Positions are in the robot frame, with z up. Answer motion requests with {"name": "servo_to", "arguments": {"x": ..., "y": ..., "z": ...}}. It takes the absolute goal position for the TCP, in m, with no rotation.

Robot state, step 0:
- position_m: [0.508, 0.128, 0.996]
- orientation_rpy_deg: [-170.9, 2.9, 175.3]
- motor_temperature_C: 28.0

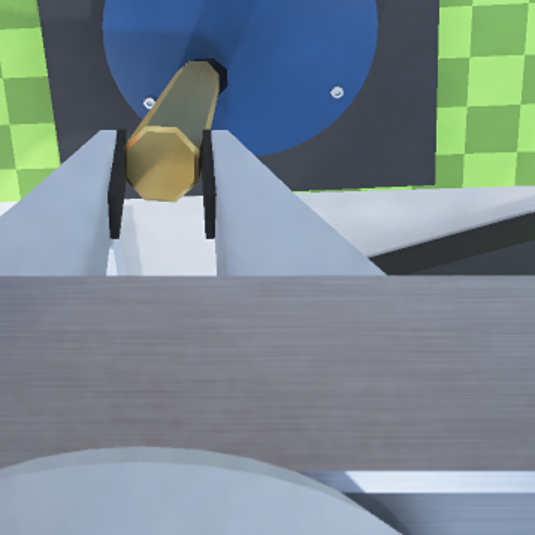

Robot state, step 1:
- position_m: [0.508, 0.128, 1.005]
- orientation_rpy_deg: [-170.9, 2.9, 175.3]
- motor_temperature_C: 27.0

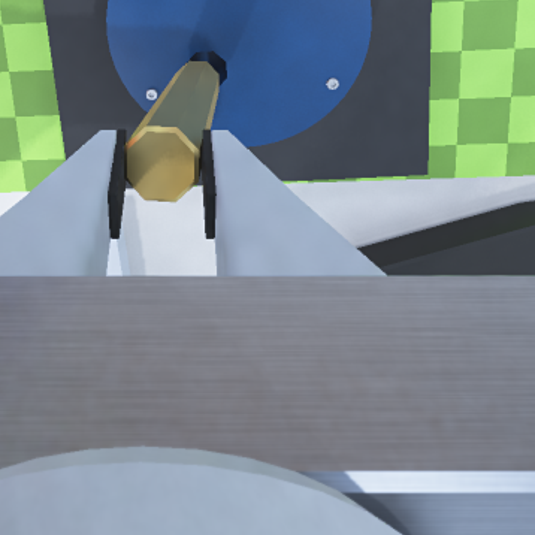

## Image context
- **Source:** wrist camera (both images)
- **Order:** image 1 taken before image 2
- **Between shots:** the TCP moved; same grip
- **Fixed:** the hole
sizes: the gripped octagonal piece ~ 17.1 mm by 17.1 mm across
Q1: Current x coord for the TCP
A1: 0.508
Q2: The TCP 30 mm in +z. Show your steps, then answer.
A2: Now at [0.508, 0.128, 1.005]
Move by [0.000, 0.000, 0.030]
x: 0.508 + 0.000 = 0.508
y: 0.128 + 0.000 = 0.128
z: 1.005 + 0.030 = 1.035
Answer: {"name": "servo_to", "arguments": {"x": 0.508, "y": 0.128, "z": 1.035}}
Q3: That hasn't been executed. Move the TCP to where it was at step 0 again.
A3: {"name": "servo_to", "arguments": {"x": 0.508, "y": 0.128, "z": 0.996}}
